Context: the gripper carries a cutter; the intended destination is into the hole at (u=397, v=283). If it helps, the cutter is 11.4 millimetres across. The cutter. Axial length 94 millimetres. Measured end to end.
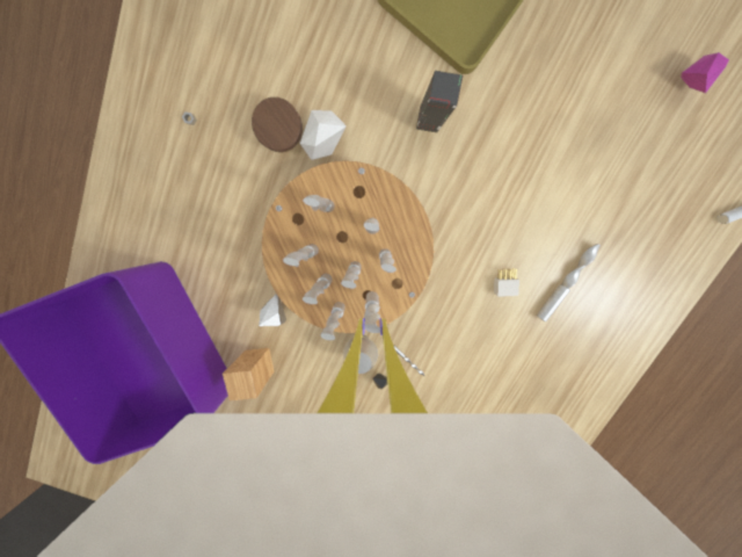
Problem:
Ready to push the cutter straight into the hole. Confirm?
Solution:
Not yet. Swing the cutter's rear end 5° down in the image, pivoting on its leading end. Shift the cutter 2.47 cm right and 0.86 cm up in the image. Then push it straight in.
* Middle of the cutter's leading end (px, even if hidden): (372, 297)
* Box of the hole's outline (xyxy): [391, 278, 403, 289]
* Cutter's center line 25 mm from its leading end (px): (372, 303)
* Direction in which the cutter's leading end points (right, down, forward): [0.00, -0.13, 0.99]
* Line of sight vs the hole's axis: 15°

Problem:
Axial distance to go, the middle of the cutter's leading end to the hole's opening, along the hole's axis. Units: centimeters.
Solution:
Unclear from nearly end-on: probably 0.90 to 3.80 cm. A side view would settle it.
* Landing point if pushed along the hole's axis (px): (372, 292)
